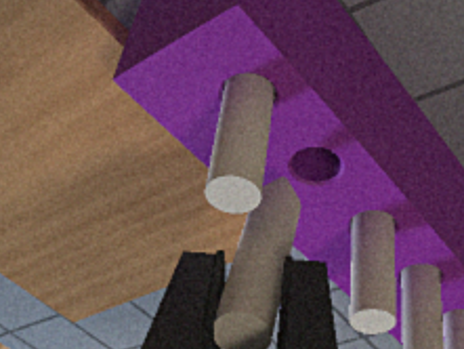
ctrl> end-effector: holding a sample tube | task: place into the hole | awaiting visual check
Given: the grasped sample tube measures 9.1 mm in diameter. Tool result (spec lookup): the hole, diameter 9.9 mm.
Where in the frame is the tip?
[282, 181]
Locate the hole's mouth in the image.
[316, 166]
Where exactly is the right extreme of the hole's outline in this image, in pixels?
[341, 169]
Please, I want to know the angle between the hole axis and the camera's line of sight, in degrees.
47°
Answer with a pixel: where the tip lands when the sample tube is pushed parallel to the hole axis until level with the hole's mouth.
[284, 165]
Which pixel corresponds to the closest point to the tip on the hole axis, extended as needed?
[315, 183]
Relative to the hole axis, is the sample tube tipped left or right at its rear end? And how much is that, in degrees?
Left, 5°
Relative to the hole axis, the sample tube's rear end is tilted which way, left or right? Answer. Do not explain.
Left
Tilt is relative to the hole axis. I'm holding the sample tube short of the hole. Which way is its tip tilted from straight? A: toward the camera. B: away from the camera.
B
